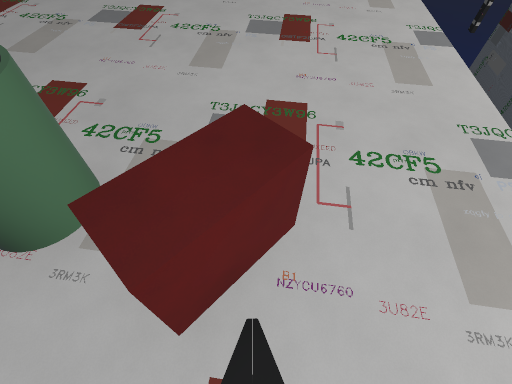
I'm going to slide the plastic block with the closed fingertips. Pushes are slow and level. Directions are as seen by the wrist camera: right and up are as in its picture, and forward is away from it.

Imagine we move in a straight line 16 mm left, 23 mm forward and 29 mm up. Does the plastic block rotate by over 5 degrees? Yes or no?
No
